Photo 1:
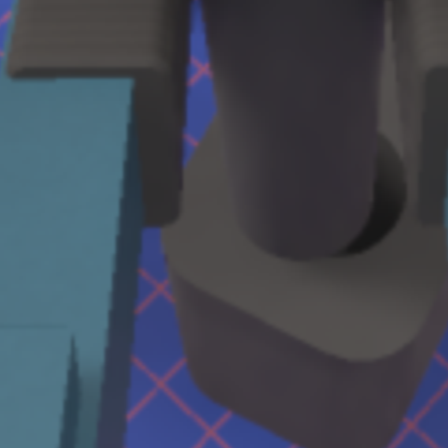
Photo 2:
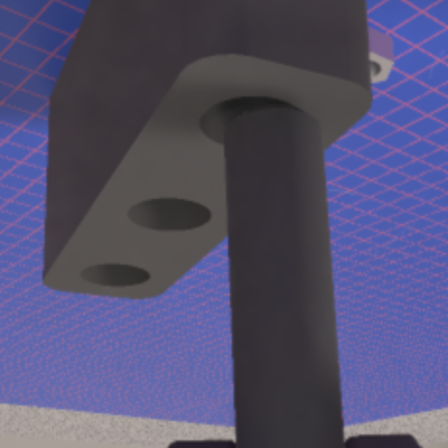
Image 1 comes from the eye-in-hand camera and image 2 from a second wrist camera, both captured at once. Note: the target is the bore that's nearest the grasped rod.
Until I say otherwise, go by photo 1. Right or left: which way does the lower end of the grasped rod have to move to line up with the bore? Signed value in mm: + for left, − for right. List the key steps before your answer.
Tip at (301, 197), bore at (330, 184)
Gap along the axis ≈ 1.2 mm
Pushed straight in, it lands at (301, 201)
Its miss has a component of 28.8 px left
Scale that way ≈ 9.17 px/mm
Offset = 28.8 / 9.17 = 3.1 mm
Answer: -3.1
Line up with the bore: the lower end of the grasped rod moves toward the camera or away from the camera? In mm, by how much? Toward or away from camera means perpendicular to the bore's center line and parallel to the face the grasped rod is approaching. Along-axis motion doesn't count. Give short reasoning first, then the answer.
Photo 1: tip at (301, 197), bore at (330, 184)
Photo 2: tip at (272, 124), bore at (252, 124)
Let g be the gap along the axis, d the offset away from photo 1's camera, and s the offset to the right in photo 1
s ≈ -3.1 mm
In photo 1 it looks -1.6 mm out along the axis: 0.36 g + 0.93 d + 0.02 s = -1.6
In photo 2 it looks 0.1 mm out along the axis: 0.88 g + 0.48 d - 0.01 s = 0.1
Solving: g = 1.2 mm, d = -2.1 mm
Answer: 2.1 mm away
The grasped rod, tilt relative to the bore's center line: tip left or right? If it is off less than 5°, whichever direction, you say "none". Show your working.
Tip at (301, 197)
30 mm back along its center line: (296, 84)
If it were straight, that would be at (303, 80)
The difference has a component of 6.4 px left
At about 10.85 px/mm, that's 6.4 / 10.85 = 0.6 mm
Its tail end leans asin(0.6 / 30) = 1° that way, so its tip points right
Answer: none
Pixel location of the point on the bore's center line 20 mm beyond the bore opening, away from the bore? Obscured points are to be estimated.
(335, 110)
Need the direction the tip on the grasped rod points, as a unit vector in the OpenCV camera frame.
[0.05, 0.47, 0.88]
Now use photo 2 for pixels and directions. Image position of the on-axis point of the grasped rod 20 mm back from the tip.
(279, 243)
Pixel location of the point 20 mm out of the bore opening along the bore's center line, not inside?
(255, 242)
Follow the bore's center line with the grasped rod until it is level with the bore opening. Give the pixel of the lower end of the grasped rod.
(272, 117)
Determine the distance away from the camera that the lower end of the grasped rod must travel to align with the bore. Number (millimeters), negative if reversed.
2.0
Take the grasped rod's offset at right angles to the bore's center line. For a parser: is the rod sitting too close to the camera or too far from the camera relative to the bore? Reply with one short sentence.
It is too close to the camera.
